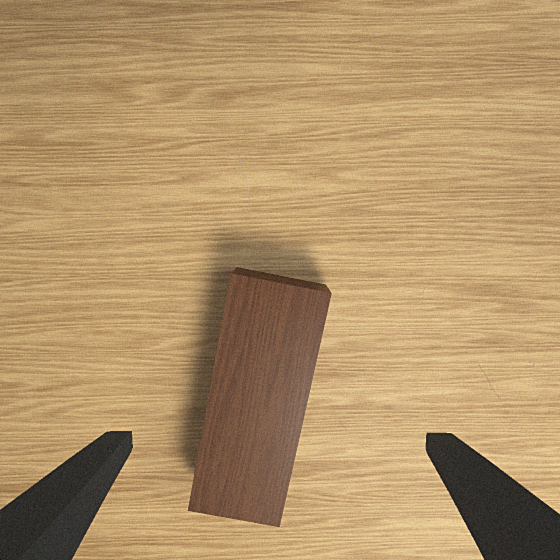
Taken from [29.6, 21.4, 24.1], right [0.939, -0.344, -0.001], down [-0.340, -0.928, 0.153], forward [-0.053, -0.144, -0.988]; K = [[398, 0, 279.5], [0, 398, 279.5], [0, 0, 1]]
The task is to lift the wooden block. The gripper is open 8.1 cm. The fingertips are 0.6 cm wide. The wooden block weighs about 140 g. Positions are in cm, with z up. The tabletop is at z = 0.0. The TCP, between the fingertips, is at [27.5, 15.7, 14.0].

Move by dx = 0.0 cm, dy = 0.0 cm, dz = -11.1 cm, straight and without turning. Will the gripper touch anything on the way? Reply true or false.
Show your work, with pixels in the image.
Path of the gripper's tip: [279, 439] to [279, 329]
Height above the table: 14.0 cm to 2.9 cm
Nothing is in the way.
Answer: false
